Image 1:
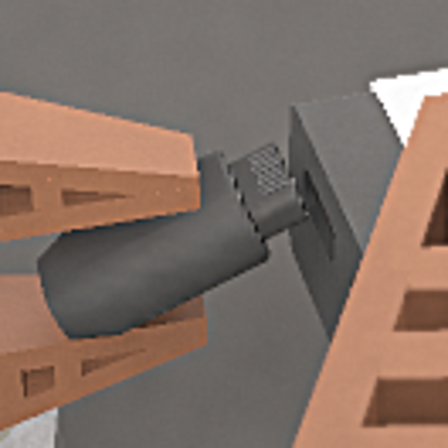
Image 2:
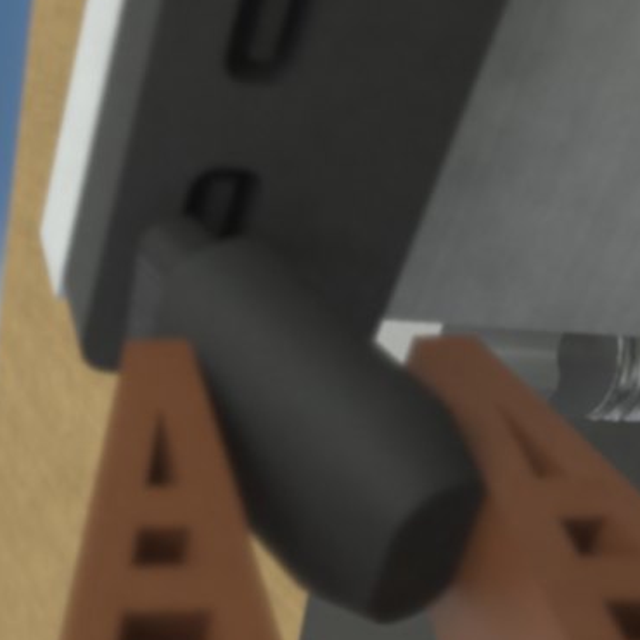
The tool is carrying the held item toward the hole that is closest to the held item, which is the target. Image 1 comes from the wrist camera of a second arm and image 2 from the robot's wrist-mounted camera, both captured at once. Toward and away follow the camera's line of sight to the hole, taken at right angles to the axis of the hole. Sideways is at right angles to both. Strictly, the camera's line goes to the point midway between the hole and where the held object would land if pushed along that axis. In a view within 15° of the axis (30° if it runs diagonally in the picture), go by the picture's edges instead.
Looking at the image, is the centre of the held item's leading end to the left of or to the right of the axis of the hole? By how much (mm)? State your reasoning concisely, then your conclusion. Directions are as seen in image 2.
Tip at [158, 287], hole at [210, 243]
Gap along the axis ≈ 2.8 mm
Pushed straight in, it lands at [152, 268]
Its miss has a component of 63.0 px to the left
Scale that way ≈ 12.27 px/mm
Offset = 63.0 / 12.27 = 5.1 mm
Answer: 5.1 mm left
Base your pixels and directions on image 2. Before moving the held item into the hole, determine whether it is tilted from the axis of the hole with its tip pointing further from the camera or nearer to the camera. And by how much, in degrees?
11° nearer
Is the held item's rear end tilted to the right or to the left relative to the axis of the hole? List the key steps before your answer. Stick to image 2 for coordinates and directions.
Tip at [158, 287]
30 mm back along its center line: [387, 515]
If it were straight, that would be at [238, 532]
The difference has a component of 147.3 px to the right
At about 14.91 px/mm, that's 147.3 / 14.91 = 9.9 mm
Its rear end leans asin(9.9 / 30) = 19° that way, so its tip points to the left
Answer: Right
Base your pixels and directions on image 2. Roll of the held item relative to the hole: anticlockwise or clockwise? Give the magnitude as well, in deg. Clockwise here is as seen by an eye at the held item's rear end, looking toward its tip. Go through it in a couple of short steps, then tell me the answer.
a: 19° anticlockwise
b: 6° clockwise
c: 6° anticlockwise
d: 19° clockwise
Across its tip, its midline runs from [129, 295] to [187, 279]
Matched to the hole, that would run from [130, 292] to [187, 282]
So it's rolled about 6° anticlockwise
Answer: c
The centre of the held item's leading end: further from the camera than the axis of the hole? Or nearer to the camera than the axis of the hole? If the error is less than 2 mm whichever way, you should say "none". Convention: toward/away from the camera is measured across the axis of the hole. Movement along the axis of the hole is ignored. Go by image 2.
none
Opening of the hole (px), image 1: [318, 214]
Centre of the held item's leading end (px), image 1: [291, 178]
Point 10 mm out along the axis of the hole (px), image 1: [243, 227]
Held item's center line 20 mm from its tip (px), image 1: [153, 248]
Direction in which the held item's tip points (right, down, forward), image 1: [0.89, -0.45, -0.01]
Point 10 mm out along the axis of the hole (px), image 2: [237, 311]
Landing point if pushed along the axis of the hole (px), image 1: [312, 175]
